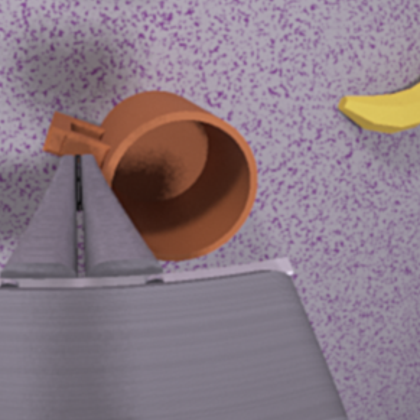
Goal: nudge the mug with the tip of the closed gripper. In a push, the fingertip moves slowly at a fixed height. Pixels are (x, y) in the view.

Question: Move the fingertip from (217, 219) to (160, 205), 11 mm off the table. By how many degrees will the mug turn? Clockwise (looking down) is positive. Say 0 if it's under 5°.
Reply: 12
